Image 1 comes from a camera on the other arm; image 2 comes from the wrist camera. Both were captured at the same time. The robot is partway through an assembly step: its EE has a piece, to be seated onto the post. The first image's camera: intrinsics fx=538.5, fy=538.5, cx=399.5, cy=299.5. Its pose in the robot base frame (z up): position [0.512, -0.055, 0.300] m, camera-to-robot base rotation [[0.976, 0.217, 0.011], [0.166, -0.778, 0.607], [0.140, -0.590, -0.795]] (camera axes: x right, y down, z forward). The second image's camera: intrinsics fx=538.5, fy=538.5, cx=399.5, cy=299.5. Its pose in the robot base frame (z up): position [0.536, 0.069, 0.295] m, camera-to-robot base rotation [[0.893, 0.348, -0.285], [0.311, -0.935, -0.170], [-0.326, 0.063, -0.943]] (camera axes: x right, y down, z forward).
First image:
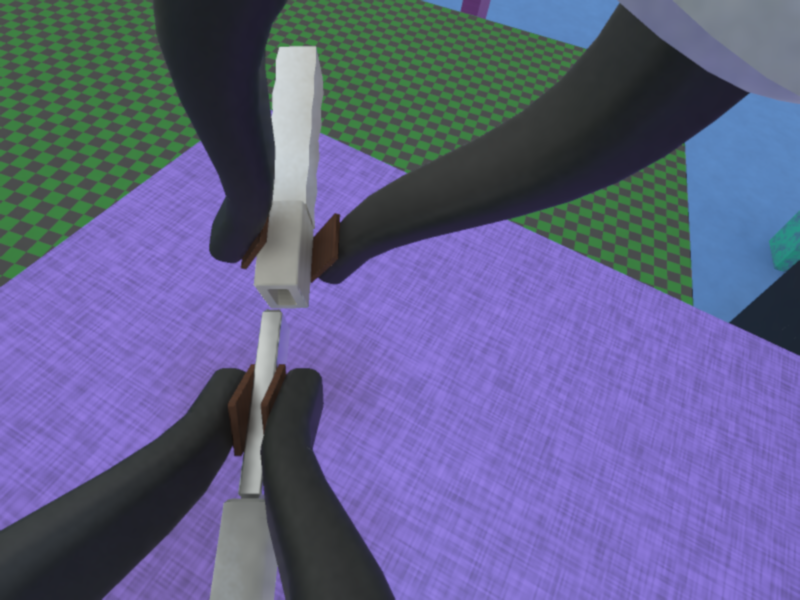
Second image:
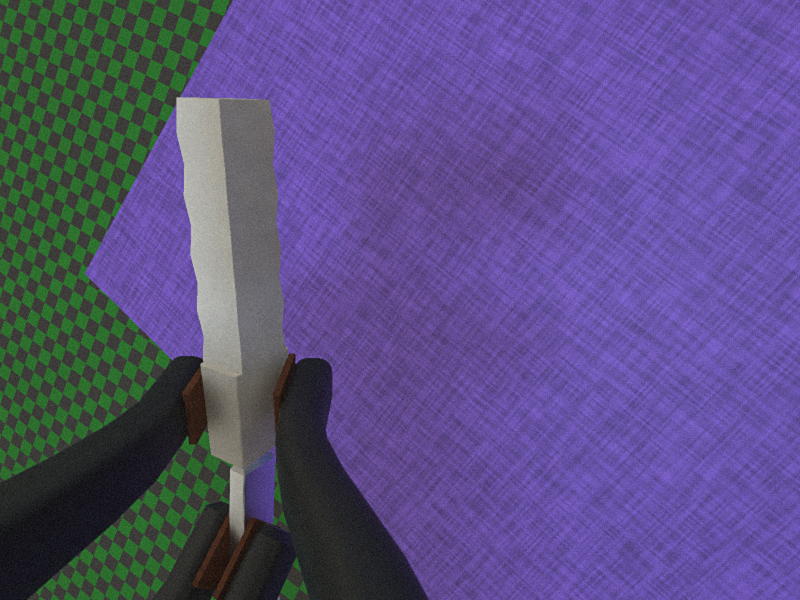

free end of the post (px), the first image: (277, 317)
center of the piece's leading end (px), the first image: (282, 297)
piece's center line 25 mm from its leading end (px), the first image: (290, 199)
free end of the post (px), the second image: (253, 457)
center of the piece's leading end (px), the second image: (253, 443)
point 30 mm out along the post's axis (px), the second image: (256, 321)
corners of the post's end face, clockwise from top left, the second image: (233, 464), (261, 447), (272, 451), (244, 469)
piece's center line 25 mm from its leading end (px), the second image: (243, 332)
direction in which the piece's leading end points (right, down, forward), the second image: [-0.03, 0.93, 0.36]
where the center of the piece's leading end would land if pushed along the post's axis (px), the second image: (252, 461)
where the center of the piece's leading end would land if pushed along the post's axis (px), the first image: (280, 314)
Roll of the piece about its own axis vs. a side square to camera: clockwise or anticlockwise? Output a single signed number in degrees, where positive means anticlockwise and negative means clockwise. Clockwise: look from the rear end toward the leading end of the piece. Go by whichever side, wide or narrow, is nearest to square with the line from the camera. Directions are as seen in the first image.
-14.3
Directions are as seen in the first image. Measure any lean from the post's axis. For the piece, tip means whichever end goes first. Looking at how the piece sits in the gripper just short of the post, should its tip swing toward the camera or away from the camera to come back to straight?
Its tip should swing 7.0° toward the camera.
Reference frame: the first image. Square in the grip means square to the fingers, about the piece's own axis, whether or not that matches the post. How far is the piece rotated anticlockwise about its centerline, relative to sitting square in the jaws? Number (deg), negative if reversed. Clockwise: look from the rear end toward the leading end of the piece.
-30.8
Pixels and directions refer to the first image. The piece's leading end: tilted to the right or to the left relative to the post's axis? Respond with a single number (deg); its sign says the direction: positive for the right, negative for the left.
1.8
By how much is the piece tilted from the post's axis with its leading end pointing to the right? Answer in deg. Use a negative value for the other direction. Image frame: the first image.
1.8
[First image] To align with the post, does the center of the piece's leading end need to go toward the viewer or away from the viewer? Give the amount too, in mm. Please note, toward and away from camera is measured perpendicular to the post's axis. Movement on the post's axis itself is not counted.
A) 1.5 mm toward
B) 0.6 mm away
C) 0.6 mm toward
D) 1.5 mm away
D
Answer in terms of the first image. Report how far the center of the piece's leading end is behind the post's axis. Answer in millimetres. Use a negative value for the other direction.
-1.5
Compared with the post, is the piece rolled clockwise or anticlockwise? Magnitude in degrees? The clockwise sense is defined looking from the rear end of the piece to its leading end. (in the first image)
clockwise, 1.2°
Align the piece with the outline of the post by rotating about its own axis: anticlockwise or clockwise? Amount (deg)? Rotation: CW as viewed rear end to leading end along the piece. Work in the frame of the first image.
anticlockwise, 1.2°
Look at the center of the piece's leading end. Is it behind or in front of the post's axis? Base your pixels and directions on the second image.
in front
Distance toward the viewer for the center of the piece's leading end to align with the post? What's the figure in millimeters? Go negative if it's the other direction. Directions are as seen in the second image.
-1.6
